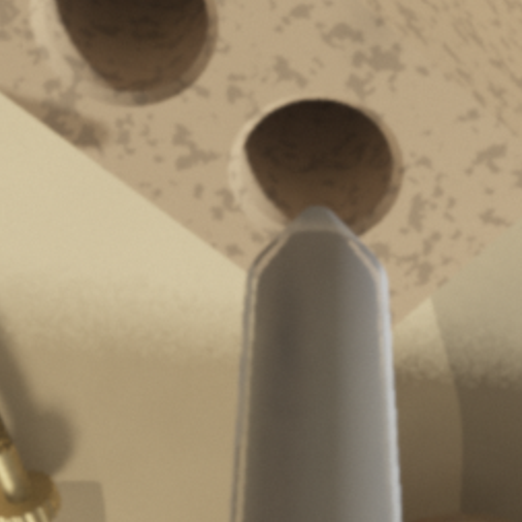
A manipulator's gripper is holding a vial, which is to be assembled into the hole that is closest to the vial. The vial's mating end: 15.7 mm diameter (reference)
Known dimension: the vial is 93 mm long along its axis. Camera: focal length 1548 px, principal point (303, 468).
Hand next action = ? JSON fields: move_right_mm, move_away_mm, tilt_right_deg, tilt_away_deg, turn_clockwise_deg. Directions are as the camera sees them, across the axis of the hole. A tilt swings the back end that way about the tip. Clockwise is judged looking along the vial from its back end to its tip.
{"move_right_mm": -0.1, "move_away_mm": 0.8, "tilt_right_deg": 0, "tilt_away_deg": 0, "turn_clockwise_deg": 0}

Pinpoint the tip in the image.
(316, 220)

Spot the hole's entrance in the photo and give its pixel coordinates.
(316, 172)

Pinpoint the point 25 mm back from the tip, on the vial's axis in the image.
(315, 351)

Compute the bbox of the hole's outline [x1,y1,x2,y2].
[238, 102, 393, 238]

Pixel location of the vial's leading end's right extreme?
(333, 220)

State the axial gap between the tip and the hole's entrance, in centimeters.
1.2

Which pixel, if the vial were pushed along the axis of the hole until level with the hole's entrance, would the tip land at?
(316, 166)

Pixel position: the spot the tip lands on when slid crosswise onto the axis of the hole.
(316, 226)

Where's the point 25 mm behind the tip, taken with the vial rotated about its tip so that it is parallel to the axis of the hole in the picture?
(316, 351)
